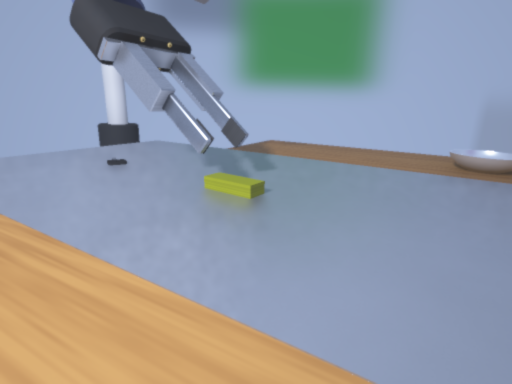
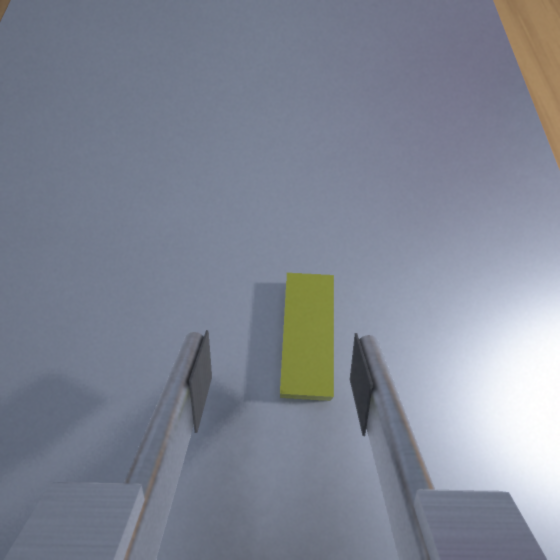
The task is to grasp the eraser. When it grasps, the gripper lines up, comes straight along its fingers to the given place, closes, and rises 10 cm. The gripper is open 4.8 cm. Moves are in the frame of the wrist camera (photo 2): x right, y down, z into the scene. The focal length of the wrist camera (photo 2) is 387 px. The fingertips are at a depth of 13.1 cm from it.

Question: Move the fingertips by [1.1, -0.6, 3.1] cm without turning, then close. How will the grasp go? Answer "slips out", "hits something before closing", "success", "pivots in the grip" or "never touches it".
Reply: success

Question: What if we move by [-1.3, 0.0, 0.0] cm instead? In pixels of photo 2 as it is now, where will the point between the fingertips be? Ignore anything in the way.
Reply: [243, 355]

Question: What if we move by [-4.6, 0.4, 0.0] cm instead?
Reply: [146, 367]

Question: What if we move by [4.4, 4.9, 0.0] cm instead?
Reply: [411, 500]

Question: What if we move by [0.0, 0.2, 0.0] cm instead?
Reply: [281, 360]

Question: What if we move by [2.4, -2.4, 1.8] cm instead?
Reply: [343, 283]

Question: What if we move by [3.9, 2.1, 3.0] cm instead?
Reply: [374, 390]

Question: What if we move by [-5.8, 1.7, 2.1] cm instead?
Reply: [134, 388]
